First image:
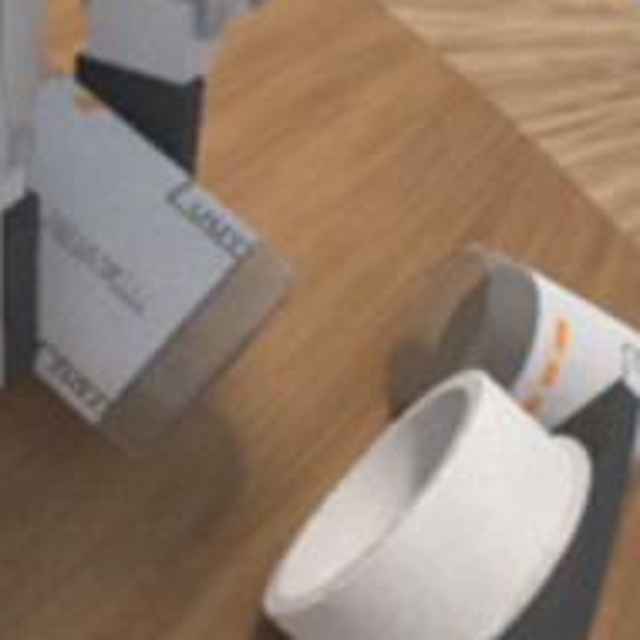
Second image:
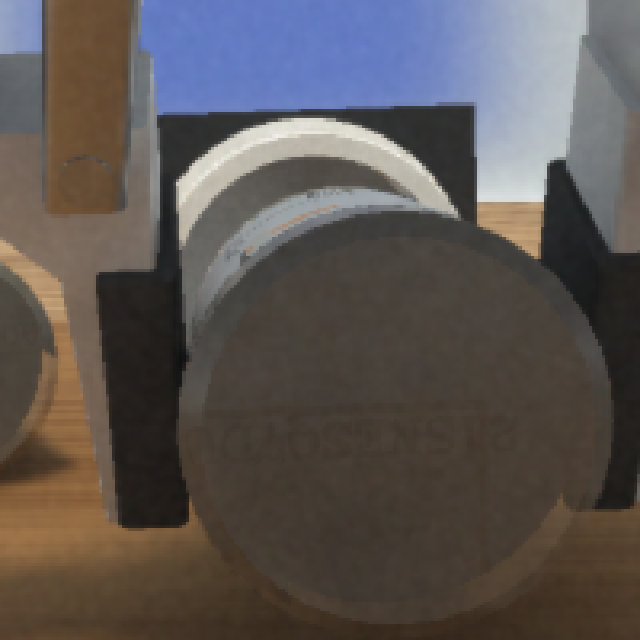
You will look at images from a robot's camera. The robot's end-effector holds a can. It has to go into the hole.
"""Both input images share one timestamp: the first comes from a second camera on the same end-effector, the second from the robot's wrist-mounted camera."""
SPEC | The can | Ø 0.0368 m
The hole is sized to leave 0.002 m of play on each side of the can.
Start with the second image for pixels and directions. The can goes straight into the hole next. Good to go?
Yes. It's lined up and straight, so guide it straight in.
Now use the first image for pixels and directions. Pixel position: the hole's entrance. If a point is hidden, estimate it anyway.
(372, 491)
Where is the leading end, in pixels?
(221, 371)
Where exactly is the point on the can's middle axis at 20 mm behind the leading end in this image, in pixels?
(122, 282)
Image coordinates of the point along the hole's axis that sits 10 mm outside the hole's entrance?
(325, 448)
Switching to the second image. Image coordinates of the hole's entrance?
(314, 297)
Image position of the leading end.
(340, 335)
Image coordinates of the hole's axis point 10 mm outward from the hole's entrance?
(319, 306)
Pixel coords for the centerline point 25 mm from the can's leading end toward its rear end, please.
(360, 369)
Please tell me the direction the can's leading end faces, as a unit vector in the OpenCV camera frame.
[-0.02, -0.15, 0.99]
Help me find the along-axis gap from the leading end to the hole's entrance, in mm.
29
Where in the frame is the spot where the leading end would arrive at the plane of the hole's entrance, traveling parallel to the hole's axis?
(323, 306)
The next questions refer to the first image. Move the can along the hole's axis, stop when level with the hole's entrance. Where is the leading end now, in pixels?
(364, 500)
